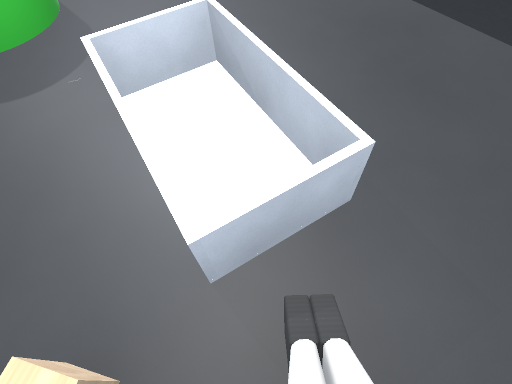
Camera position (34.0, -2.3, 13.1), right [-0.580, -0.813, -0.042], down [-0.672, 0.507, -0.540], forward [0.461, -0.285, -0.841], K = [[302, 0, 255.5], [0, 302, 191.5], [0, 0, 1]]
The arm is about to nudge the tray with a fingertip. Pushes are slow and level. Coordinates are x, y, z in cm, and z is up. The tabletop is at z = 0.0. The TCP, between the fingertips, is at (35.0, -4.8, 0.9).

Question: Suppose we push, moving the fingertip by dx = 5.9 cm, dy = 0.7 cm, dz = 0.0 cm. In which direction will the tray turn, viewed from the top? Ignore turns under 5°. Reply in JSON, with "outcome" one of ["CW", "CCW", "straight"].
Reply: {"outcome": "CW"}
